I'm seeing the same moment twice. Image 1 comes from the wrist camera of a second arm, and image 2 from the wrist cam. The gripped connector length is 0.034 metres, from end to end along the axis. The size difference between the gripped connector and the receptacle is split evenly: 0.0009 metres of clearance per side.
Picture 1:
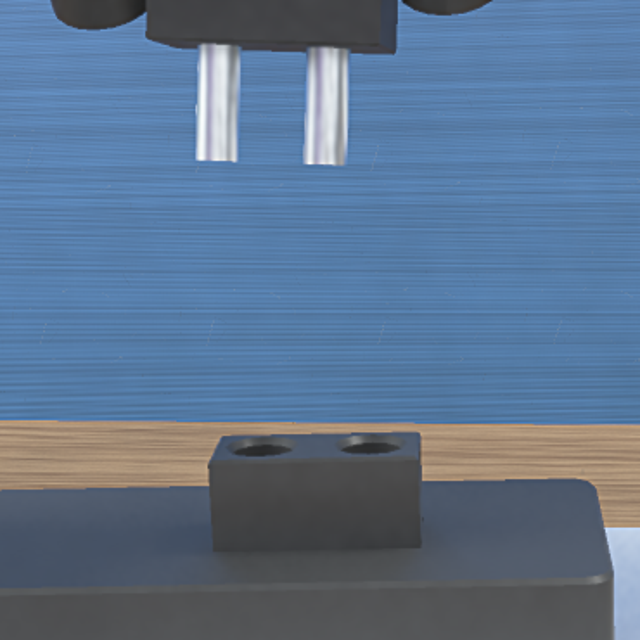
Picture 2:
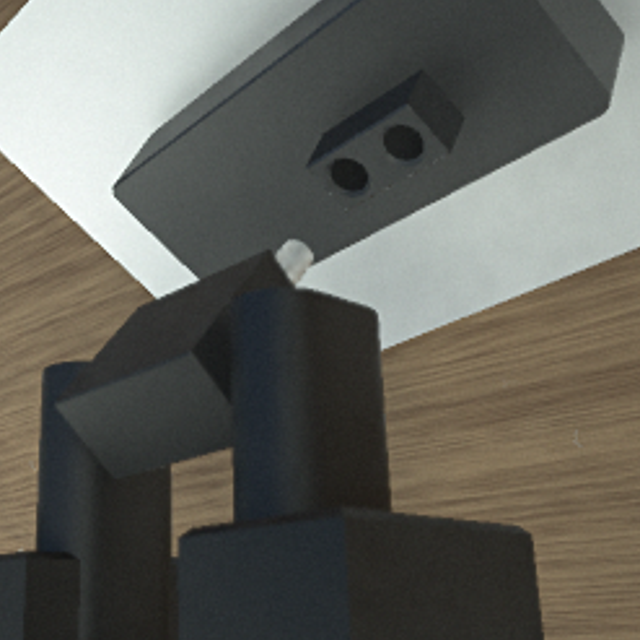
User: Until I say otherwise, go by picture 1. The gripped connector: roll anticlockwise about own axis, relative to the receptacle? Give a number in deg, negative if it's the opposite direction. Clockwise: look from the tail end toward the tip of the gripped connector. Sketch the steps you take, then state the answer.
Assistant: Across its tip, its midline runs from (197, 160) to (345, 165)
Matched to the receptacle, that would run from (195, 160) to (346, 165)
So it's rolled about 6° clockwise
Final answer: -6
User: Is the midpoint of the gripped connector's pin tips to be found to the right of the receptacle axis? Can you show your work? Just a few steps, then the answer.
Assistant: Tip at (270, 162), receptacle at (316, 445)
Gap along the axis ≈ 30.4 mm
Pushed straight in, it lands at (284, 431)
Its miss has a component of 31.2 px to the left
Scale that way ≈ 8.95 px/mm
Offset = 31.2 / 8.95 = 3.5 mm
Final answer: no
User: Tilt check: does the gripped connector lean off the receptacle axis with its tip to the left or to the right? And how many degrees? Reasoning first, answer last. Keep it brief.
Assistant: Tip at (270, 162)
10 mm back along its center line: (273, 69)
If it were straight, that would be at (266, 69)
The difference has a component of 7.0 px to the right
At about 9.28 px/mm, that's 7.0 / 9.28 = 0.8 mm
Its tail end leans asin(0.8 / 10) = 5° that way, so its tip points to the left
Final answer: 5° left
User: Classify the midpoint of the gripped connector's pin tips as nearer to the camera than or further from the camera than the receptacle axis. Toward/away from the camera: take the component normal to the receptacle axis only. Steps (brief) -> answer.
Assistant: Picture 1: tip at (270, 162), receptacle at (316, 445)
Picture 2: tip at (265, 268), receptacle at (374, 162)
Let g be the gap along the axis, d the offset away from picture 1's camera, and s the offset to the right in picture 1
s ≈ -3.5 mm
In picture 1 it looks 31.0 mm out along the axis: 0.96 g + 0.27 d = 31.0
In picture 2 it looks -7.5 mm across the axis (right is positive): -0.92 d + 0.38 s = -7.5
Solving: g = 30.4 mm, d = 6.7 mm
Final answer: further
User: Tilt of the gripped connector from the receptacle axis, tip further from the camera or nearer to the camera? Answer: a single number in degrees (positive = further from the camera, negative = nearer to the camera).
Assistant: -8
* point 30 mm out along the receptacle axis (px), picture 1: (303, 173)
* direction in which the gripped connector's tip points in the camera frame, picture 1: [-0.04, 0.99, 0.14]
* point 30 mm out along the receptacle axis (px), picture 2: (315, 286)
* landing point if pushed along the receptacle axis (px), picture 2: (331, 145)
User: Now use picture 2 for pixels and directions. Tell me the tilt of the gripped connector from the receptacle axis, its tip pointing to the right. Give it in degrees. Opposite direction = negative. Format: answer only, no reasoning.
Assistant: +6
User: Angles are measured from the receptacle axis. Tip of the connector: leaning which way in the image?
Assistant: Right
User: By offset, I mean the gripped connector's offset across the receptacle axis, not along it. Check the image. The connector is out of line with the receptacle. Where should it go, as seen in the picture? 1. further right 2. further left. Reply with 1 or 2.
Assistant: 1
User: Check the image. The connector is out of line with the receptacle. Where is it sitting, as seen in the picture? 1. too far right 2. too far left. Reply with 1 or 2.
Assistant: 2
